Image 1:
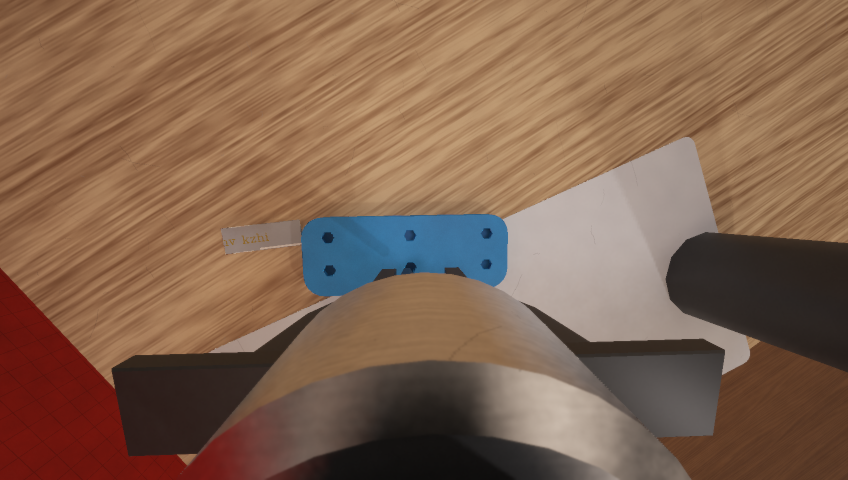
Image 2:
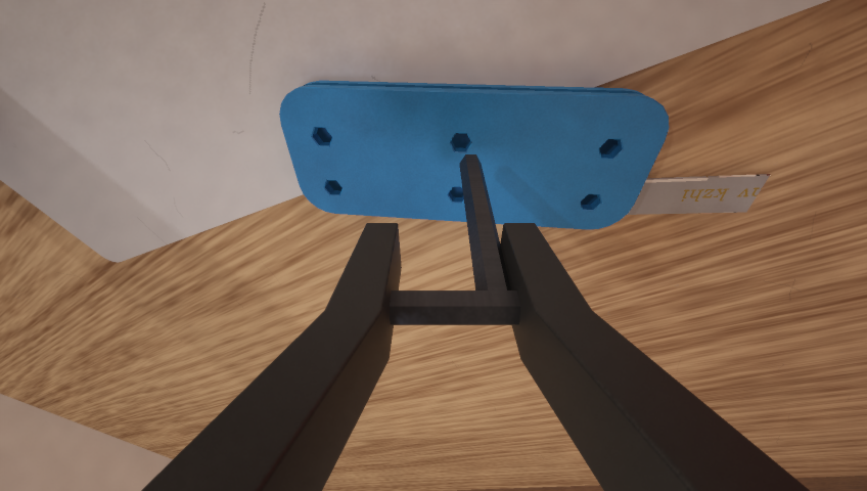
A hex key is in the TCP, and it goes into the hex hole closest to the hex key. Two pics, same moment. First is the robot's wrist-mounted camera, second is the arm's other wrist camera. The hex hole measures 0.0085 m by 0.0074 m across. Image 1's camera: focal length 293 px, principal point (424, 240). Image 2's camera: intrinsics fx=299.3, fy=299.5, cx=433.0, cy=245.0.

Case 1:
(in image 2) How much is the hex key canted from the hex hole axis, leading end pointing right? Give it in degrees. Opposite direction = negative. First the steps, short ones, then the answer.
Leading end at (470, 162)
50 mm back along its center line: (489, 268)
If it were straight, that would be at (467, 253)
The difference has a component of 24.0 px right
At about 4.5 px/mm, that's 24.0 / 4.5 = 5.3 mm
Its tail end leans asin(5.3 / 50) = 6° that way, so its leading end points left
=> -6

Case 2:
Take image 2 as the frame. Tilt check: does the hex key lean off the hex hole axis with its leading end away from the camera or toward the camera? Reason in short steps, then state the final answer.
If it were straight, the hex key would be seen about 23° from end-on
It's seen about 29° from end-on
Its tail end leans 29 - 23 = 6° away from the camera, so its leading end points toward the camera
=> Toward
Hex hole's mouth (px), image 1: (410, 267)
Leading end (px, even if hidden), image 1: (407, 272)
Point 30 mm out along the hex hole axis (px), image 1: (414, 277)
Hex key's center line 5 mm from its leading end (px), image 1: (406, 273)
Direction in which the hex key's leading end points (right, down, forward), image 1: [-0.02, -0.02, 1.00]
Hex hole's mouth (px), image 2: (460, 143)
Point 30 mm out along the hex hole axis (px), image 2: (457, 175)
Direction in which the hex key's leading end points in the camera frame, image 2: [0.00, -0.69, 0.73]
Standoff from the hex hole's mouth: 18.6 mm
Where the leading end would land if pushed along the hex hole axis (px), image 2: (470, 144)
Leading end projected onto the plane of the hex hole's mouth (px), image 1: (405, 267)
